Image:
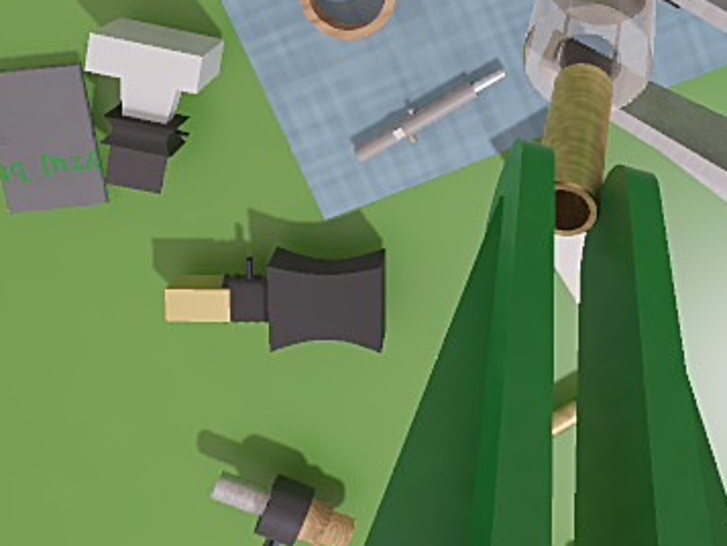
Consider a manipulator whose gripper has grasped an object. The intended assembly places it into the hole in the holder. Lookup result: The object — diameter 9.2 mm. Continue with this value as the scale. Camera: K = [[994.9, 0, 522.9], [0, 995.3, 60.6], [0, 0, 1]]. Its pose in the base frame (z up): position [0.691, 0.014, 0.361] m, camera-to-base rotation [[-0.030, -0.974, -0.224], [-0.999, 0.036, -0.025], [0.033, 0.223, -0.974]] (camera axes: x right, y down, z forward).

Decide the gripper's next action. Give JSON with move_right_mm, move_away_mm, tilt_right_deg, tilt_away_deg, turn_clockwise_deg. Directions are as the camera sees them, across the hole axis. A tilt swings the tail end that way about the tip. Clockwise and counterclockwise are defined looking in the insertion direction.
{"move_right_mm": -0.1, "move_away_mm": 0.0, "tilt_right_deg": 0, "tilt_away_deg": 0, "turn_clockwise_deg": 0}
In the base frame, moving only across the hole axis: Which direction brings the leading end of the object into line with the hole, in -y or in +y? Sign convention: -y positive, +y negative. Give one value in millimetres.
-0.1
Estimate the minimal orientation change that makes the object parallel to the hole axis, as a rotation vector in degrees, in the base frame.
[0, 0, 0]
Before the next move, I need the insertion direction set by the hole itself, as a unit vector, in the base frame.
[0.32, -0.18, -0.93]
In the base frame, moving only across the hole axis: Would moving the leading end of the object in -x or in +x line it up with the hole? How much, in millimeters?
0.0 mm
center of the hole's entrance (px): (587, 61)
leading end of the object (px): (583, 88)
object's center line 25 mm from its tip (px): (566, 191)
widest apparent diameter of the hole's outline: 60 px
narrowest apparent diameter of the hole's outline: 50 px
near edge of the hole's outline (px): (590, 36)
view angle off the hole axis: 32°
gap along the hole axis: 8.0 mm
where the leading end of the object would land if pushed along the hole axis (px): (587, 61)
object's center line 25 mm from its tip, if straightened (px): (567, 192)
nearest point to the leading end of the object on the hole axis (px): (582, 88)
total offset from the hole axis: 0.1 mm
